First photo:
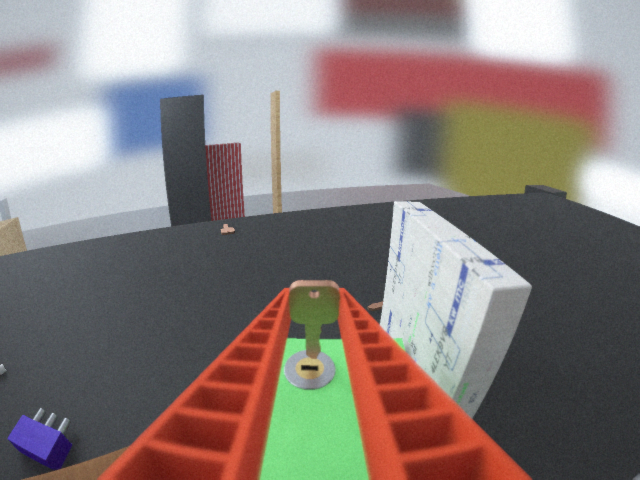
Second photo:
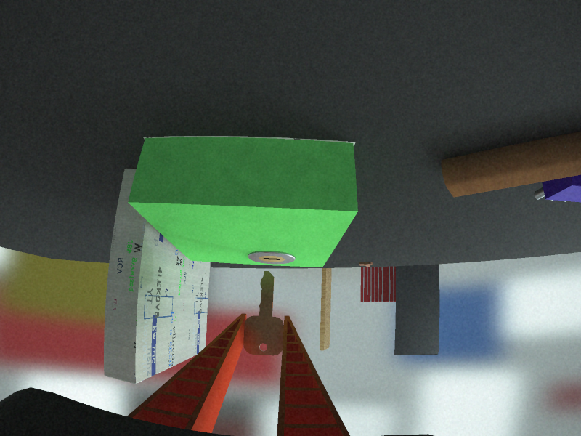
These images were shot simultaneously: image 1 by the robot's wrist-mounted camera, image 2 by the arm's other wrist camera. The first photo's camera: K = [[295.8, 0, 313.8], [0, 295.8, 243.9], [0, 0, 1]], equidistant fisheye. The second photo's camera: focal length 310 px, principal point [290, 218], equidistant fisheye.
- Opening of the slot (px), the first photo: [309, 367]
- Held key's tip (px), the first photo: [314, 356]
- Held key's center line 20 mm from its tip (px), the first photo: [314, 327]
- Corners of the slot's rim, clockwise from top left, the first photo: [301, 365], [318, 365], [318, 370], [300, 370]
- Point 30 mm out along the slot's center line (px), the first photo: [309, 323]
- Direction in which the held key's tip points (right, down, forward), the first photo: [0.00, 0.88, 0.47]
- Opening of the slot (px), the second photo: [271, 258]
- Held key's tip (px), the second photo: [266, 271]
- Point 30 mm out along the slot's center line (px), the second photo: [268, 316]
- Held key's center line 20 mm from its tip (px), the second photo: [265, 309]
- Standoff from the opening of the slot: 0.64 cm
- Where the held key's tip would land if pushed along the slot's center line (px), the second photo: [267, 259]
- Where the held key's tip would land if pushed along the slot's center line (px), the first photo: [314, 365]
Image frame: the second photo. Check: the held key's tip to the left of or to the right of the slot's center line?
Left
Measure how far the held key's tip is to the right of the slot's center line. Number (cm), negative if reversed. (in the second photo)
-0.21
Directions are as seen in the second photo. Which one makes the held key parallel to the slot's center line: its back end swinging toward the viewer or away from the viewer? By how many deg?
0 degrees
